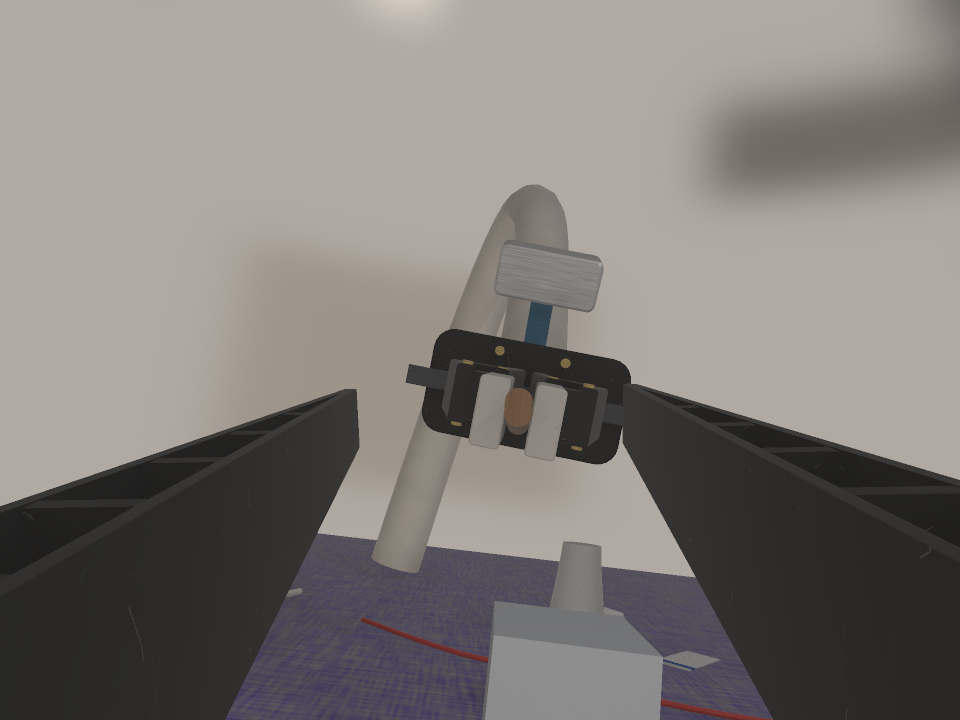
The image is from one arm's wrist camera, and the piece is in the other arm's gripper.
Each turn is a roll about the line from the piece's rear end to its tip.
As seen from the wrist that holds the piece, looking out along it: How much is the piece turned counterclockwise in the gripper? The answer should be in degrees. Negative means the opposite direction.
-8
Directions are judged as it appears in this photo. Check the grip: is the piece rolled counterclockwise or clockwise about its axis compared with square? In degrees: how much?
8° counterclockwise
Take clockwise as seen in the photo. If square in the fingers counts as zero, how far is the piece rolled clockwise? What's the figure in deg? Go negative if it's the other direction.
-8
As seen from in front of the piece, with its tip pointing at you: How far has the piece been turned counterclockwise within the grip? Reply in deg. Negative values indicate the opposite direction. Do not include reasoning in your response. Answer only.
8
